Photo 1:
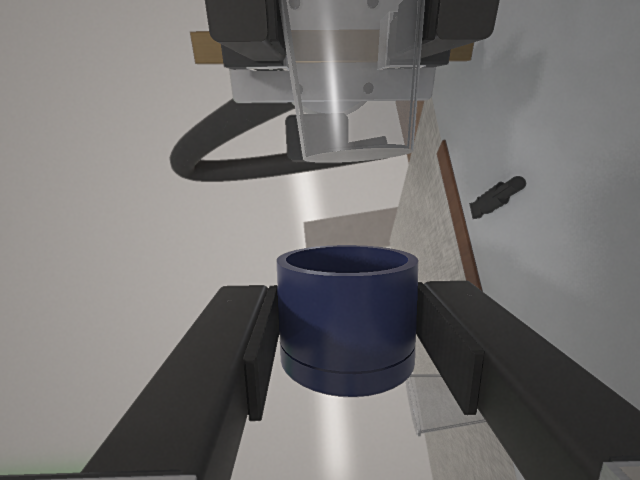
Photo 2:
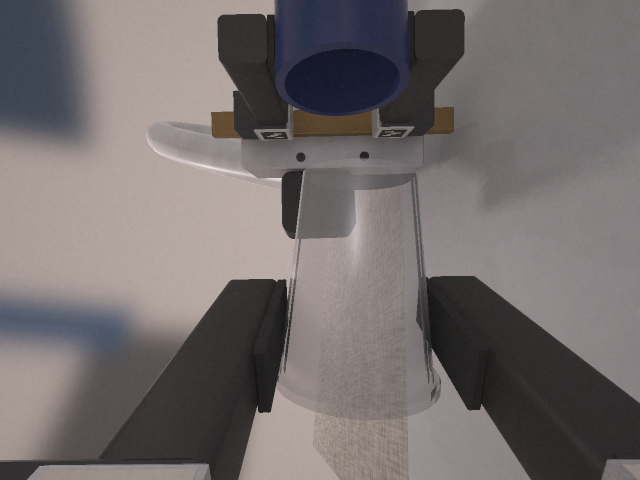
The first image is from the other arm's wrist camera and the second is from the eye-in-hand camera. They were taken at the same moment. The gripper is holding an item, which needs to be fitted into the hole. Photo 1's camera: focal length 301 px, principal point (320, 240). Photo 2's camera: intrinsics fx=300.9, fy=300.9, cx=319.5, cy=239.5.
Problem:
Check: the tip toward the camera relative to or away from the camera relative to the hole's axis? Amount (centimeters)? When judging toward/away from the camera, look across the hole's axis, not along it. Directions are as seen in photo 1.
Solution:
Away, 0.57 cm
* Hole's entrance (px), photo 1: (345, 257)
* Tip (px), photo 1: (356, 156)
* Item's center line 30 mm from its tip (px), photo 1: (352, 35)
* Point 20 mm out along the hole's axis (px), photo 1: (345, 181)
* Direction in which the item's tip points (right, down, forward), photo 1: [0.06, 0.99, 0.16]
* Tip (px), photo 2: (358, 175)
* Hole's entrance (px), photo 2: (341, 86)
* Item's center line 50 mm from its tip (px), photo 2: (354, 369)
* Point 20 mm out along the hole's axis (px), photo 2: (342, 156)
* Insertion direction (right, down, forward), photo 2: [-0.02, -1.00, 0.04]
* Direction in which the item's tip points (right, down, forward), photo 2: [0.03, -1.00, 0.04]
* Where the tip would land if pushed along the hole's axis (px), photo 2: (356, 75)
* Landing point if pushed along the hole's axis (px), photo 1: (356, 252)
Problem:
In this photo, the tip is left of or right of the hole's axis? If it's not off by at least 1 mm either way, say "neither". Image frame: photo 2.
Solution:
Right
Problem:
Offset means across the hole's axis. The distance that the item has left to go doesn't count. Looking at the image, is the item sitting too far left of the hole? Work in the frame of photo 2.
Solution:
No
